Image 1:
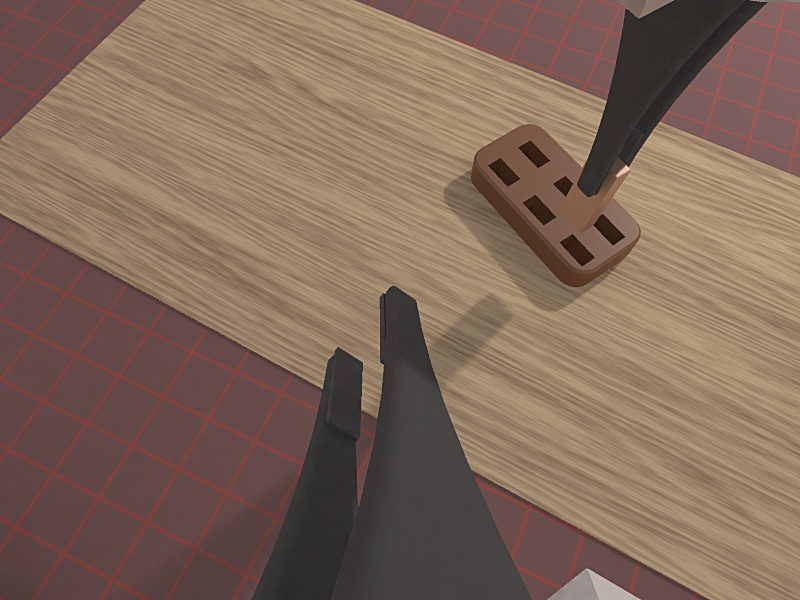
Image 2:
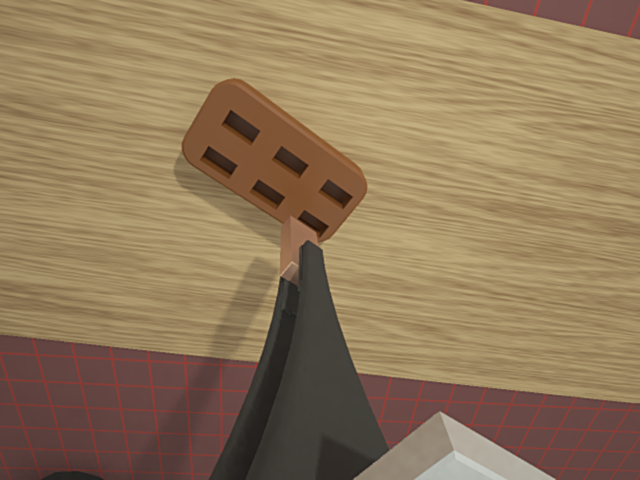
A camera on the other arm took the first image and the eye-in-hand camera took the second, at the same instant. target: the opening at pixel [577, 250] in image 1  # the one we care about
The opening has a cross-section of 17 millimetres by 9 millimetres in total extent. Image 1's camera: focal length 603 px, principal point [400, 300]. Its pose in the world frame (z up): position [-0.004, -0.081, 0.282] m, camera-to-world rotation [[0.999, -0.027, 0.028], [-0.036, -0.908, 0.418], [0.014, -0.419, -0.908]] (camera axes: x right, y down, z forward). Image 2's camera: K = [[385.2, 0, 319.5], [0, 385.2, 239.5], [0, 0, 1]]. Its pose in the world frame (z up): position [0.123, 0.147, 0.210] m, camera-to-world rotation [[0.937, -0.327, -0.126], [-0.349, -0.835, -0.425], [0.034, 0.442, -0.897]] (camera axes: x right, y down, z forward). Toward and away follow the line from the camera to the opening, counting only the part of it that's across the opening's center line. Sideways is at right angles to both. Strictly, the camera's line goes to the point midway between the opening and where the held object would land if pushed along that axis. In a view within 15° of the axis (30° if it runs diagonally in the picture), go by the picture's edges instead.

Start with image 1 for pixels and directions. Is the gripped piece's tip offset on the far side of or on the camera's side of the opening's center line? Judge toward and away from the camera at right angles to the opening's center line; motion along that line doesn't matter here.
Far side

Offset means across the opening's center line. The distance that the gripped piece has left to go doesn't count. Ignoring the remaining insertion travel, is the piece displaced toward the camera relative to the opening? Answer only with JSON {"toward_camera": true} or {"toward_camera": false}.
{"toward_camera": false}
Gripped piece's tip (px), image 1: [575, 218]
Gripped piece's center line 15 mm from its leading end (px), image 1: [586, 201]
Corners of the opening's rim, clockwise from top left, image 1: [559, 242], [572, 233], [595, 257], [581, 266]
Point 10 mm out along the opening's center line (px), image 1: [582, 240]
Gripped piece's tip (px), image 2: [298, 229]
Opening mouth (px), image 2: [312, 224]
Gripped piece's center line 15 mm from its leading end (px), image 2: [299, 243]
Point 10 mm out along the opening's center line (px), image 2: [312, 231]
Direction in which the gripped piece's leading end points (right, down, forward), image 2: [-0.08, -0.45, 0.89]
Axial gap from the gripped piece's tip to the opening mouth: 0.0184 m
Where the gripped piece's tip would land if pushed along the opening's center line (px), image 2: [299, 215]
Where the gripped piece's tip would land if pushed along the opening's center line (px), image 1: [565, 237]

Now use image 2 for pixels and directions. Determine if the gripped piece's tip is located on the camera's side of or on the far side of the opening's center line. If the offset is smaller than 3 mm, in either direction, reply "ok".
Camera's side

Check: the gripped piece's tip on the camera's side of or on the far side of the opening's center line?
Camera's side
